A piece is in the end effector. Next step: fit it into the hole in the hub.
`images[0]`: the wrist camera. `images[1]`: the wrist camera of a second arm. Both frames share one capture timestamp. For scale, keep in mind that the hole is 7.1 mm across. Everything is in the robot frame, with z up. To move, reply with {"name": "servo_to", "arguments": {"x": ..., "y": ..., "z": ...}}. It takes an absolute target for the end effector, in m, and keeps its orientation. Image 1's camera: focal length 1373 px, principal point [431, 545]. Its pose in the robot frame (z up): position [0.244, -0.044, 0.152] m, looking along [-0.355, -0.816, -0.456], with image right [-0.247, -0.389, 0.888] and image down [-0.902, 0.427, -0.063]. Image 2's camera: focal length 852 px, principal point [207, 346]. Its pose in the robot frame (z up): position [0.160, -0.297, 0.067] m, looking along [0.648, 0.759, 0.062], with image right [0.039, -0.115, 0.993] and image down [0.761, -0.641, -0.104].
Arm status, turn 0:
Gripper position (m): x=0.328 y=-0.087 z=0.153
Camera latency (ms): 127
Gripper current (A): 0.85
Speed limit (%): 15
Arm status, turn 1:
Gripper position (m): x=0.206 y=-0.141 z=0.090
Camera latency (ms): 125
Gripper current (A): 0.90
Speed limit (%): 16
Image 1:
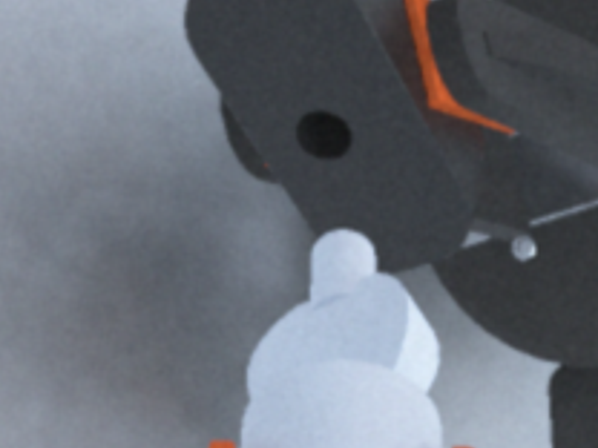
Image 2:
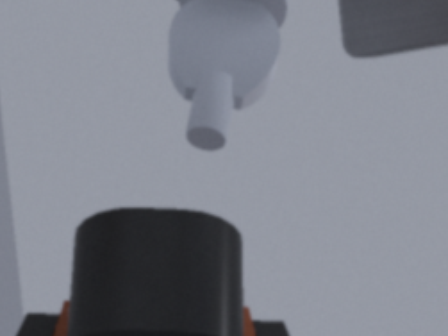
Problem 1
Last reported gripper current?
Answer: 0.90 A

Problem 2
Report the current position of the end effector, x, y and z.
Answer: x=0.206 y=-0.141 z=0.090

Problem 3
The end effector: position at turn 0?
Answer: x=0.328 y=-0.087 z=0.153

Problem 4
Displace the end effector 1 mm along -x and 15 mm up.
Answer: {"name": "servo_to", "arguments": {"x": 0.205, "y": -0.141, "z": 0.105}}
